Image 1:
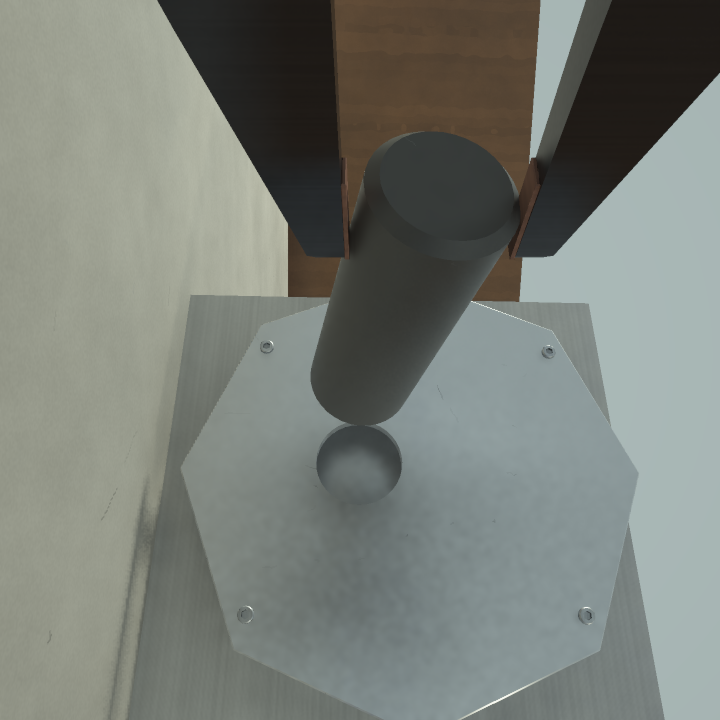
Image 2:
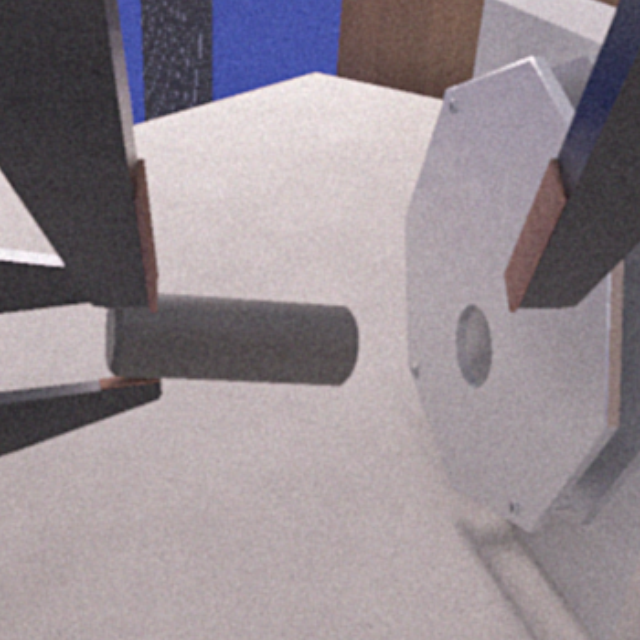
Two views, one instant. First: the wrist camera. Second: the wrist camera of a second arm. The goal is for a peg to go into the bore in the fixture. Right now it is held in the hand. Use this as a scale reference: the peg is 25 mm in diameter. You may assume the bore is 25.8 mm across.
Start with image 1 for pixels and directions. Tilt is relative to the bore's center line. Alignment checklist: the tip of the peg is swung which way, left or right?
left
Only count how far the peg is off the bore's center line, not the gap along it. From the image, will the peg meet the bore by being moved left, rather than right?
No
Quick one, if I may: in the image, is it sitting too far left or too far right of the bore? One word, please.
left
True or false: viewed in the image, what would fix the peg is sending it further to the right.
True
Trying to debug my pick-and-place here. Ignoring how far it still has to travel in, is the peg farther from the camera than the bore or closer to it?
Farther
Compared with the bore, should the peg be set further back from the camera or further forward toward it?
Further forward
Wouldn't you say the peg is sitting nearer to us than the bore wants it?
No
